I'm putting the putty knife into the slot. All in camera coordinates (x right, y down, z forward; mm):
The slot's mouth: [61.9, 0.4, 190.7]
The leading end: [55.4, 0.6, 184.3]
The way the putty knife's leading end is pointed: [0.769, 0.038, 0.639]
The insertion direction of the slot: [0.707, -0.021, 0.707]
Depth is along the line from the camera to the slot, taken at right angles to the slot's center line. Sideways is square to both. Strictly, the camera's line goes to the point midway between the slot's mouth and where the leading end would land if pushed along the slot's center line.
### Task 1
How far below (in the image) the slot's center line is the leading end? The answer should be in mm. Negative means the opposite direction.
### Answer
0.0
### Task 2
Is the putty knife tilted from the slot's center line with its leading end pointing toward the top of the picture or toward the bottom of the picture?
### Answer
Down
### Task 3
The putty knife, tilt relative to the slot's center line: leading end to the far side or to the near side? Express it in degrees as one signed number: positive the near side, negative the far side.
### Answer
5
